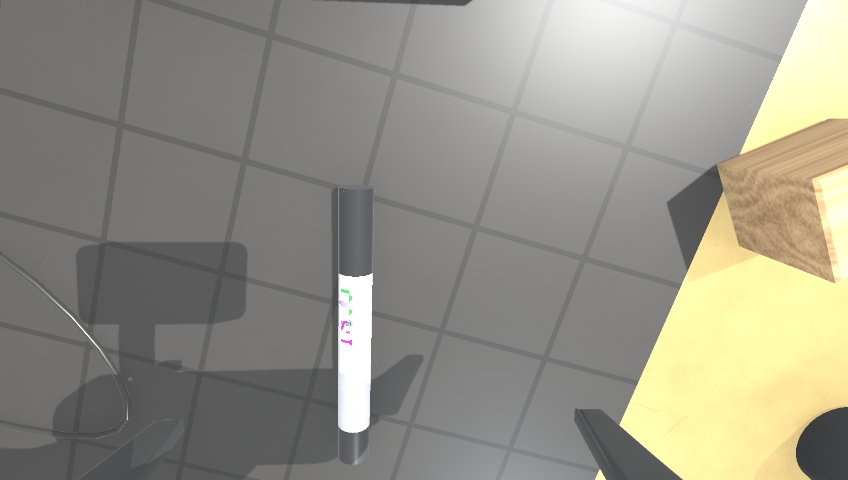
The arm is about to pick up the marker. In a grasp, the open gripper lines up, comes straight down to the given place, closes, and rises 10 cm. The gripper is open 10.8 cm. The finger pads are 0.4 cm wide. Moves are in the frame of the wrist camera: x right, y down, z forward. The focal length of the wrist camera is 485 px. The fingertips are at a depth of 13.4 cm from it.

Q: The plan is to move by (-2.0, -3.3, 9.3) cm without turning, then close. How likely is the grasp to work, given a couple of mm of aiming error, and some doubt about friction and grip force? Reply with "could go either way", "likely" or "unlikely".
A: could go either way

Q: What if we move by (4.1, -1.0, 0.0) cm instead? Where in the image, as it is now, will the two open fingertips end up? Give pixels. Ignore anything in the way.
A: (333, 389) and (721, 379)

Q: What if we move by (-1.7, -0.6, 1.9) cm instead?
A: (159, 382) and (503, 374)
